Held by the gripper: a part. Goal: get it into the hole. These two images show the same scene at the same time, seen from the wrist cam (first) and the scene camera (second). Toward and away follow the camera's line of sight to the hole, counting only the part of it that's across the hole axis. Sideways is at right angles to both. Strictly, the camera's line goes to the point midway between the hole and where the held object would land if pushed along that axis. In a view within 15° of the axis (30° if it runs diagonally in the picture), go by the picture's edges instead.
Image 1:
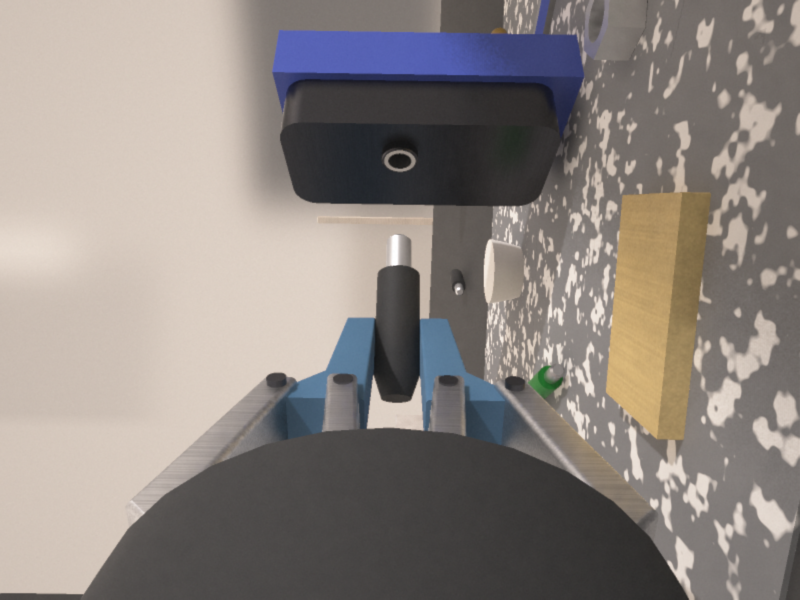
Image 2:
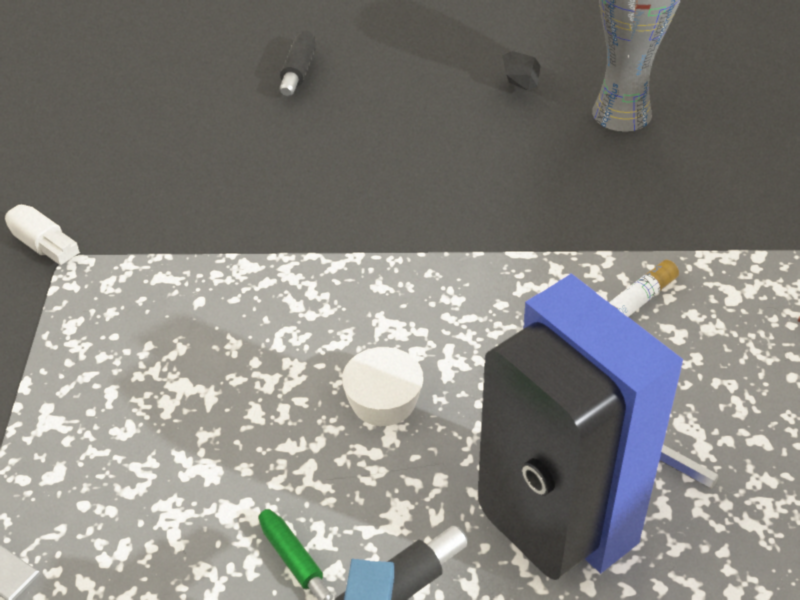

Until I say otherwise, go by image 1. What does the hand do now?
Move the part 1 mm further from the camera. Then slide it straight in.
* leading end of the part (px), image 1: (399, 238)
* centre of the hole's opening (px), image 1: (399, 161)
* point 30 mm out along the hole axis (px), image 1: (398, 230)
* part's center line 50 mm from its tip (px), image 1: (396, 383)
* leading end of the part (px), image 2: (461, 534)
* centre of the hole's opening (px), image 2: (533, 480)
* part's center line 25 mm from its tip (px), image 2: (403, 576)
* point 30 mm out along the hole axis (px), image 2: (468, 527)
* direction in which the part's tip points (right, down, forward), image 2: [0.78, -0.46, 0.42]
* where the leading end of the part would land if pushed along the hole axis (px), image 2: (534, 481)
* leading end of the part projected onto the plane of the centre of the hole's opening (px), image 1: (400, 160)
